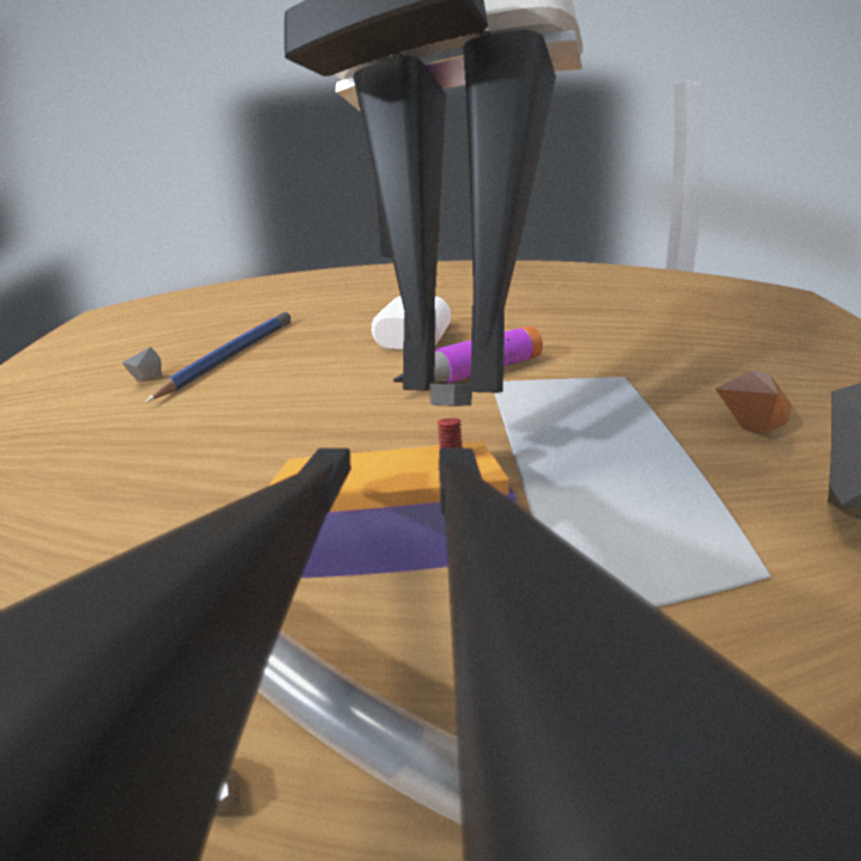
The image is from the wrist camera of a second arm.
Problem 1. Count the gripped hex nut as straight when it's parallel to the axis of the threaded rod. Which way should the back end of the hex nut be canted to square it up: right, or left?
It should be canted left.
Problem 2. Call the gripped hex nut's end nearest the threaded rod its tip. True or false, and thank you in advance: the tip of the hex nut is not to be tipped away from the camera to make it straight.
False
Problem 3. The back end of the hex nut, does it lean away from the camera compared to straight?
Yes
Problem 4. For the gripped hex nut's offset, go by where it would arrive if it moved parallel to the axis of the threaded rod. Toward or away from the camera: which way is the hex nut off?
Away from the camera
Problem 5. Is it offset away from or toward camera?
Away
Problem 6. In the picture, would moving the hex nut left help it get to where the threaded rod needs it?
Yes
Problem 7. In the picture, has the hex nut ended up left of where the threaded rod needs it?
No
